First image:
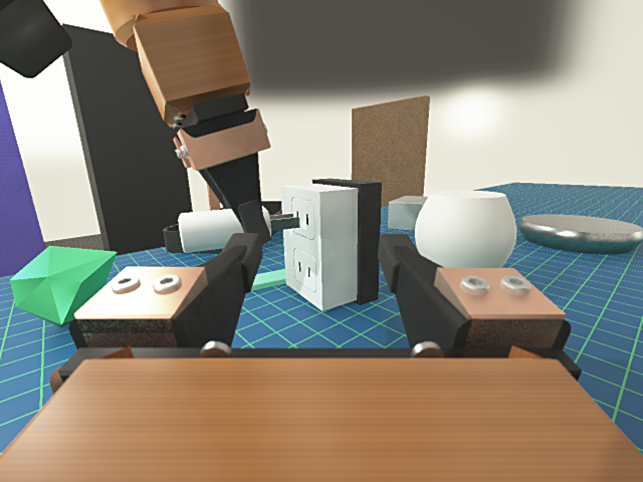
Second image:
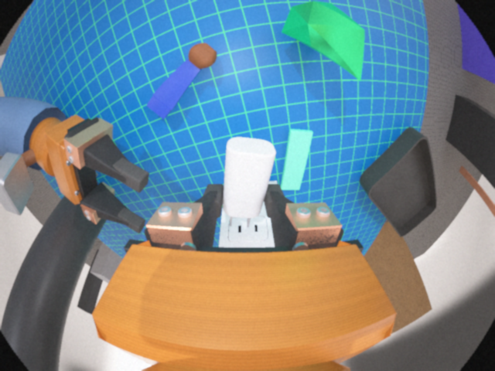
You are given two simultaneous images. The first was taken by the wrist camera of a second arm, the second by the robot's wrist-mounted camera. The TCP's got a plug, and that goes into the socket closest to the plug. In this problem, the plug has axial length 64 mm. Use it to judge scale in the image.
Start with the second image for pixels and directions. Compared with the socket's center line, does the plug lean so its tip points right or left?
left
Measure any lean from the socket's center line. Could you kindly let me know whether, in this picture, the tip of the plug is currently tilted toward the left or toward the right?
The tip is tilted toward the left.
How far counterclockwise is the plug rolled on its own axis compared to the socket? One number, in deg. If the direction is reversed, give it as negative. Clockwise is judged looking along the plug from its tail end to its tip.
0
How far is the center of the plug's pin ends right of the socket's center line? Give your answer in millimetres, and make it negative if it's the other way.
-6
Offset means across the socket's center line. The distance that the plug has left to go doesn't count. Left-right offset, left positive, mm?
6 mm
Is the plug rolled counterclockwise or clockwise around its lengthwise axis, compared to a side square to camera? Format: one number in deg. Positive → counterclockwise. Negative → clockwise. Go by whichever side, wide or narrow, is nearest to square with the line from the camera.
6
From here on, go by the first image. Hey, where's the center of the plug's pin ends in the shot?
(296, 220)
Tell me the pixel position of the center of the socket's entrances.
(302, 217)
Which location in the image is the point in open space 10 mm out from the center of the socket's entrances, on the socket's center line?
(288, 219)
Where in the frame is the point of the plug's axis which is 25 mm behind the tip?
(254, 224)
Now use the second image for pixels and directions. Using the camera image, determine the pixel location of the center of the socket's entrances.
(247, 228)
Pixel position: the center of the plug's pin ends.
(239, 223)
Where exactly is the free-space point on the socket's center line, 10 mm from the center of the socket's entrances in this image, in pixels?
(247, 220)
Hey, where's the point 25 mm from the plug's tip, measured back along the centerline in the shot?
(242, 199)
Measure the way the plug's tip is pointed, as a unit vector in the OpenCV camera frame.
[-0.12, 0.76, 0.64]
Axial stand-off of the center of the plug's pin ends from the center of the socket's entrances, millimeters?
7 mm
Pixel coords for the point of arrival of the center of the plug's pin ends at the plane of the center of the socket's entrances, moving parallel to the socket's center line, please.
(240, 229)
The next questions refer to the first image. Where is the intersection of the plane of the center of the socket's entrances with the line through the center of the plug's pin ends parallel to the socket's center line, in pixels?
(307, 218)
